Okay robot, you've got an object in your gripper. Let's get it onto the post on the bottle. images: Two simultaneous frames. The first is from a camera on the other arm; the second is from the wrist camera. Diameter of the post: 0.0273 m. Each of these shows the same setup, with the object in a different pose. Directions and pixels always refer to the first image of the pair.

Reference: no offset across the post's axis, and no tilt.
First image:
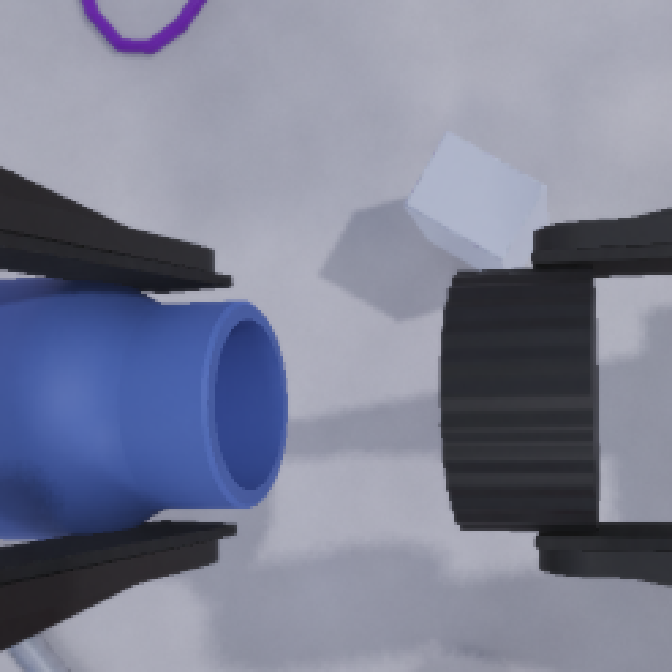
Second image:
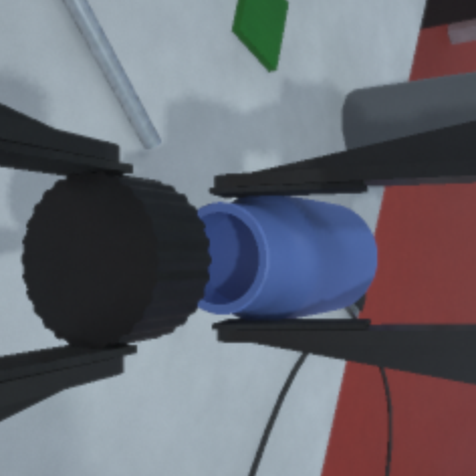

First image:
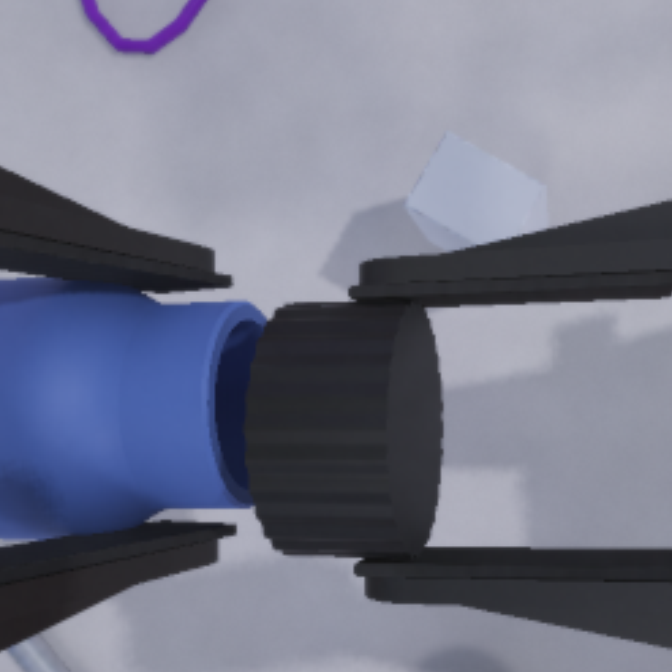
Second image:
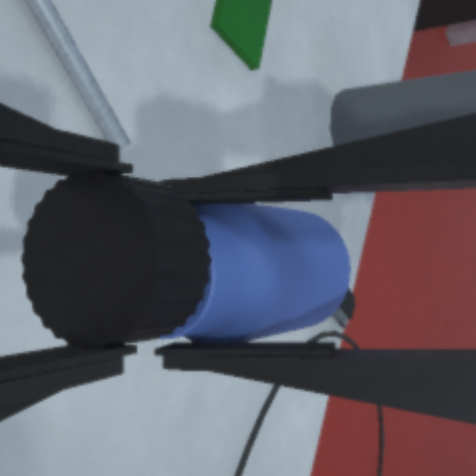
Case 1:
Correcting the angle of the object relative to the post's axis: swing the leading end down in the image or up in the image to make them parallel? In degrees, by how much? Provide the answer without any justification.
1° down
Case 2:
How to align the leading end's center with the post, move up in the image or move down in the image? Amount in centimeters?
0.3 cm up
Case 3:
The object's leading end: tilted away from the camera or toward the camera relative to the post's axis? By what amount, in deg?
0°
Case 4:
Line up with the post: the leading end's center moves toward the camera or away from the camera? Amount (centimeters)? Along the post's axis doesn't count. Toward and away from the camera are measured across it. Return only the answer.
0.1 cm away
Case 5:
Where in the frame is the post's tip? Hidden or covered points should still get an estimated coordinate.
(252, 404)
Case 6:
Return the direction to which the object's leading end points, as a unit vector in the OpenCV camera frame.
[-0.98, 0.00, 0.18]
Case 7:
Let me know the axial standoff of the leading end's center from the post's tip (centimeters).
0.6
